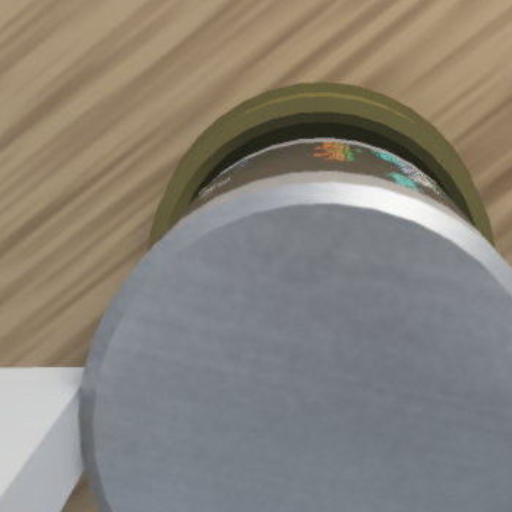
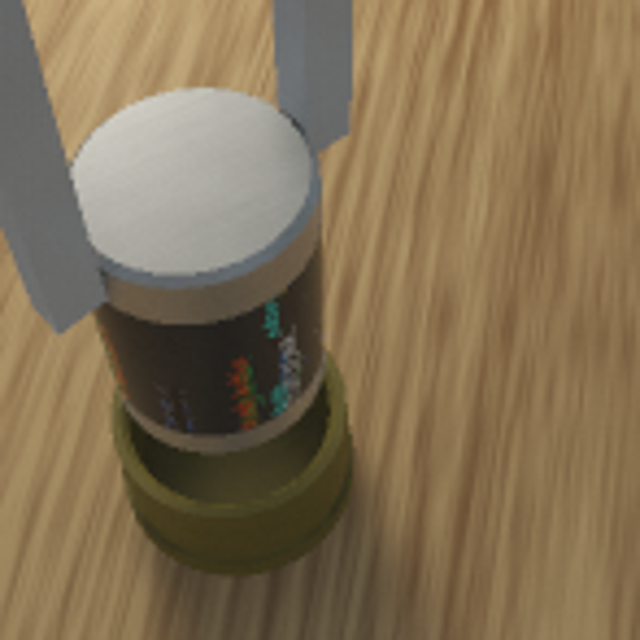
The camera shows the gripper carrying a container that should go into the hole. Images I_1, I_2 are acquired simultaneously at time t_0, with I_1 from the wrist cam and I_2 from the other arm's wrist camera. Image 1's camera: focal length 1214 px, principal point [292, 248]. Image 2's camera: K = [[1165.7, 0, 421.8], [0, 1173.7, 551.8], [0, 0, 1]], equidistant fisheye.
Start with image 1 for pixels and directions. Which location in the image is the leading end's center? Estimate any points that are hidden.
[322, 297]
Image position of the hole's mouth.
[320, 272]
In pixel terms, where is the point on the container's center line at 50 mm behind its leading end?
[322, 374]
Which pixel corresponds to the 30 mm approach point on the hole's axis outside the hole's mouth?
[320, 304]
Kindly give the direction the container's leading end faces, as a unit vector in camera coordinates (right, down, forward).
[0.02, -0.16, 0.99]
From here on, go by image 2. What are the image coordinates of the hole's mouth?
[228, 407]
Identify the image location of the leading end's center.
[220, 362]
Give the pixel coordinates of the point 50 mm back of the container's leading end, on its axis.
[200, 246]
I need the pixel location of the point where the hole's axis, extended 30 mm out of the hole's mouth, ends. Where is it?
[217, 349]
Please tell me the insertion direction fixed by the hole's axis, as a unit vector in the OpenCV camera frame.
[-0.05, 0.38, 0.92]
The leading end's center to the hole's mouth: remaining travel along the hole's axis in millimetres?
23.7 mm
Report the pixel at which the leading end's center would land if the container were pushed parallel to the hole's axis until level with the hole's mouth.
[228, 407]
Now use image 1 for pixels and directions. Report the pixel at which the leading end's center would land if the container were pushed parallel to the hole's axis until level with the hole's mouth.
[322, 273]
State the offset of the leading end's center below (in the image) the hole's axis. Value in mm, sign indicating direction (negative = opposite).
0.2
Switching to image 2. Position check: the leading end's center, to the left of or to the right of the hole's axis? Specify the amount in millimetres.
right, 0.3 mm
